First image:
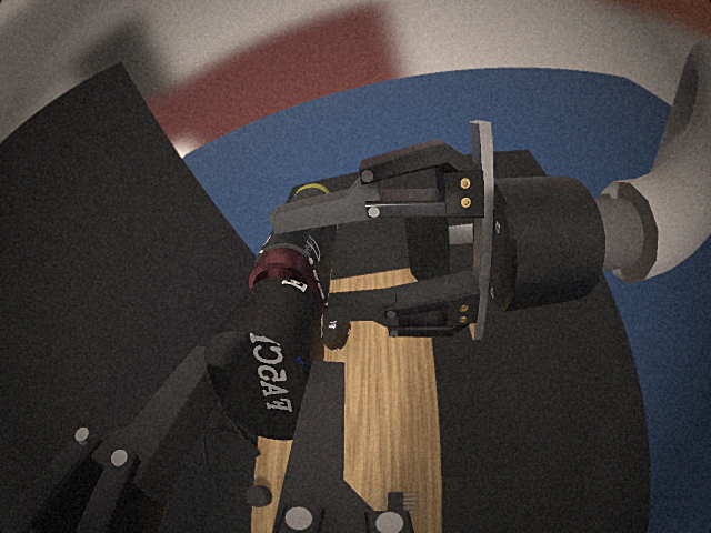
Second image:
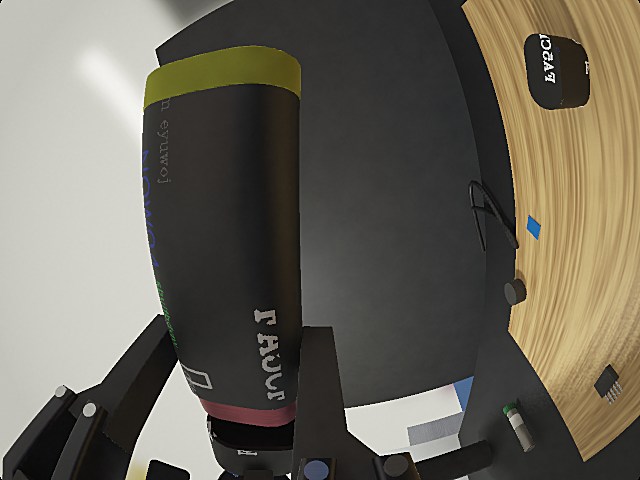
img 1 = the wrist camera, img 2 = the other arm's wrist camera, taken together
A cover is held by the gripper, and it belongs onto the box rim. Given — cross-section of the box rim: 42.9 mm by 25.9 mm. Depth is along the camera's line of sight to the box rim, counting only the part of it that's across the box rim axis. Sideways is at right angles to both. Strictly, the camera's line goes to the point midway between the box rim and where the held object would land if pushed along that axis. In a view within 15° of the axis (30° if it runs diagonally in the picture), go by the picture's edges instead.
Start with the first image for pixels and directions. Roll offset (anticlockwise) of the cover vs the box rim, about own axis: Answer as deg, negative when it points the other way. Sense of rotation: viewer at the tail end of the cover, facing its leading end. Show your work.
Across its leading end, its midline runs from [250, 328] to [323, 334]
Matched to the box rim, that would run from [253, 335] to [322, 326]
So it's rolled about 14° clockwise
Answer: -14
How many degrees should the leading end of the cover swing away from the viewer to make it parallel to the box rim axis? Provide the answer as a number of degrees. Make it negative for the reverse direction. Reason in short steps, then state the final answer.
Leading end at [285, 331]
30 mm back along its center line: [263, 385]
If it were straight, that would be at [270, 395]
The difference has a component of 7.0 px toward the viewer
At about 1.56 px/mm, that's 7.0 / 1.56 = 4.5 mm
Its tail end leans asin(4.5 / 30) = 9° that way, so its leading end points away from the viewer
Answer: -9
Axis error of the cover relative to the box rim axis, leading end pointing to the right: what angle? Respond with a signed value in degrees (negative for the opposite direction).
6
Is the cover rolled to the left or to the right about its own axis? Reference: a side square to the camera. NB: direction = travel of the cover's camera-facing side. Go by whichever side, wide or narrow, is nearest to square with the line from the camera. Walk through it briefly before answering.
Across its leading end, its midline runs from [250, 328] to [323, 334]
Square to the camera, that would run from [251, 315] to [320, 347]
So it's rolled about 25° to the left
Answer: left
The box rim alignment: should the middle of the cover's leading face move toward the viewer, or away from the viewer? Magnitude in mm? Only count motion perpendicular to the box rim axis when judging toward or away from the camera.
0.9 mm toward
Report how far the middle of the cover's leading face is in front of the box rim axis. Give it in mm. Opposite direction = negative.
-0.9
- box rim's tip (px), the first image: [285, 305]
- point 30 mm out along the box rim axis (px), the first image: [270, 358]
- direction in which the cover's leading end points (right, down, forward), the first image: [0.03, -0.36, 0.93]
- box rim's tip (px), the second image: [250, 399]
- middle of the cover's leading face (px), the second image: [259, 422]
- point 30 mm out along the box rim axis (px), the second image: [260, 434]
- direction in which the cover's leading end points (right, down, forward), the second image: [0.18, -0.95, -0.25]
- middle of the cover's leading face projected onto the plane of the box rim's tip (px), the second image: [254, 403]
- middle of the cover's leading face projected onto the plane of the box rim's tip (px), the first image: [291, 308]
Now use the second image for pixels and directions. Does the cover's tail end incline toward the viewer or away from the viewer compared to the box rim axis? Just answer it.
away
